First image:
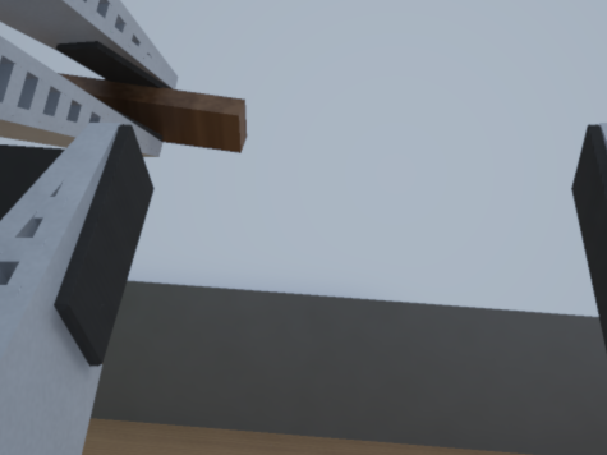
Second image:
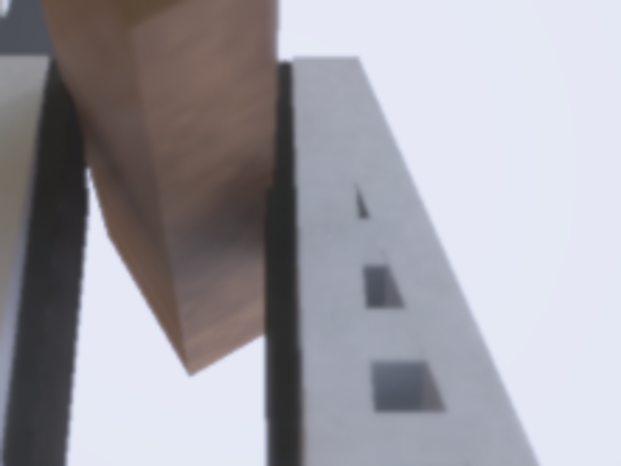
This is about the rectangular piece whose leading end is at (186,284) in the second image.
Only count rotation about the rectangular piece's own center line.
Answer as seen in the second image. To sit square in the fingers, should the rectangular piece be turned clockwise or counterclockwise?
Clockwise
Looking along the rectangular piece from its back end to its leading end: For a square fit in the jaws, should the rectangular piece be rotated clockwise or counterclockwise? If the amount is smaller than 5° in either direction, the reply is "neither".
Clockwise
